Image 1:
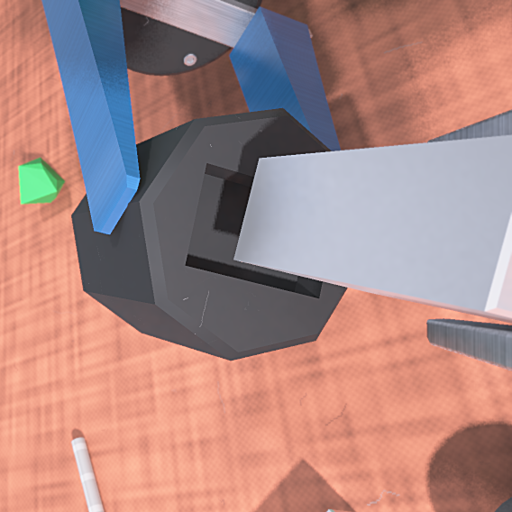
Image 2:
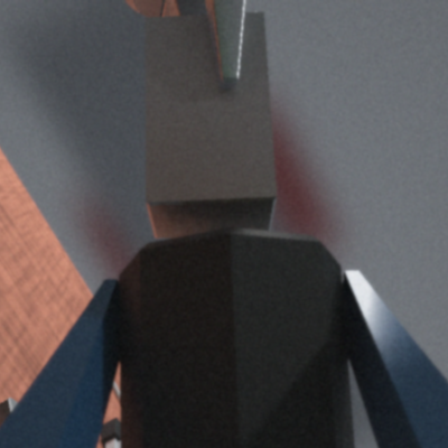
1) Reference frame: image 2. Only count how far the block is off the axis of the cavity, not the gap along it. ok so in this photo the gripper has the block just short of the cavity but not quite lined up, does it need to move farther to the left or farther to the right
farther to the right

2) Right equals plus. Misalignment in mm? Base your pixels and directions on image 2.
-3 mm

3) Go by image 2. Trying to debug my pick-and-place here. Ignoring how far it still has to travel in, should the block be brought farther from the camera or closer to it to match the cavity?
Farther

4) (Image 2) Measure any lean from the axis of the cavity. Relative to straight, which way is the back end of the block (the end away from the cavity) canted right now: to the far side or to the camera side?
Far side

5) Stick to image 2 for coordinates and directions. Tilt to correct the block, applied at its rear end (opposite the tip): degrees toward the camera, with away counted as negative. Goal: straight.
6°
